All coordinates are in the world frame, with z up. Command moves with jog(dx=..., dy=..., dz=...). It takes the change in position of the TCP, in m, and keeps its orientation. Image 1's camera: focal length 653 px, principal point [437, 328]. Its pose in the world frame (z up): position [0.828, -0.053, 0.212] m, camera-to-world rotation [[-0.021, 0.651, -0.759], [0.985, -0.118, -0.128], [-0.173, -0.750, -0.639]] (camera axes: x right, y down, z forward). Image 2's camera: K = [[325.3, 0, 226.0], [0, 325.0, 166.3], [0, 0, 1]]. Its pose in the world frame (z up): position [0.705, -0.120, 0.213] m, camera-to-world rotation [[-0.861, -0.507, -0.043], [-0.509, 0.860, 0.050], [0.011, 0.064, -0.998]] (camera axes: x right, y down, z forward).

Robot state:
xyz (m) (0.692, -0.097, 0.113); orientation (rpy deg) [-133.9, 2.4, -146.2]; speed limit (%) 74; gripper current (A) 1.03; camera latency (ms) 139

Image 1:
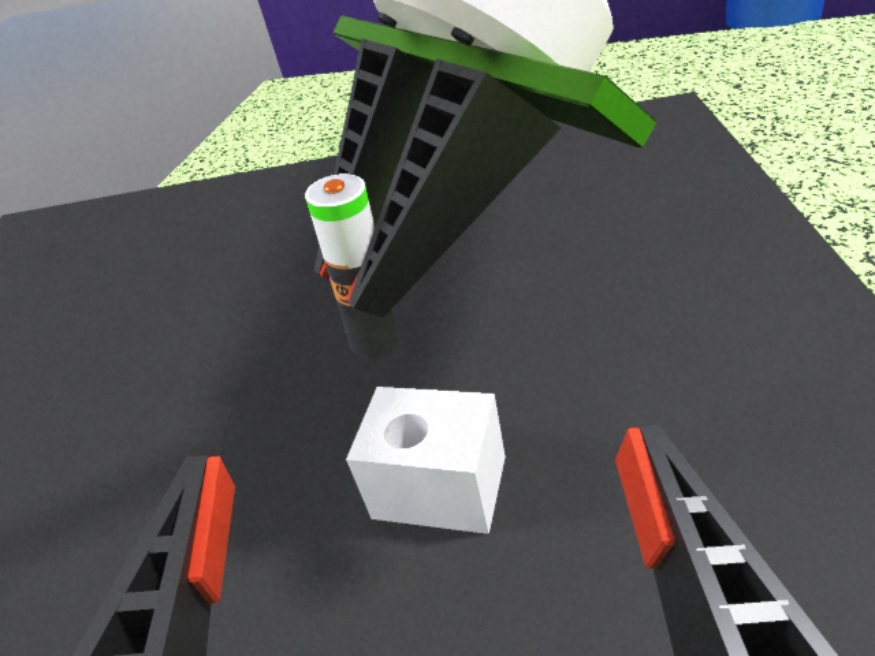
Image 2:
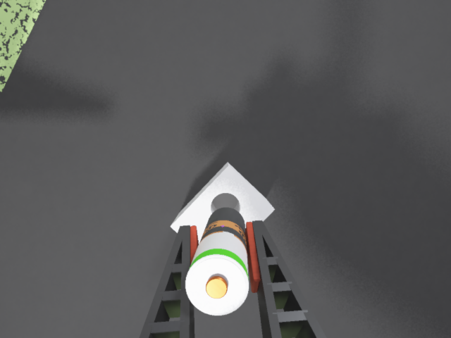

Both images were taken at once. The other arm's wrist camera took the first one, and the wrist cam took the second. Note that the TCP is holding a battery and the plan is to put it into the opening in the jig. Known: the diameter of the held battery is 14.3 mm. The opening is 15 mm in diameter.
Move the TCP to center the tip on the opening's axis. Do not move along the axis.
jog(dx=0.000, dy=0.001, dz=0.000)
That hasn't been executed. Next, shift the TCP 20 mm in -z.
jog(dx=0.000, dy=0.000, dz=-0.020)
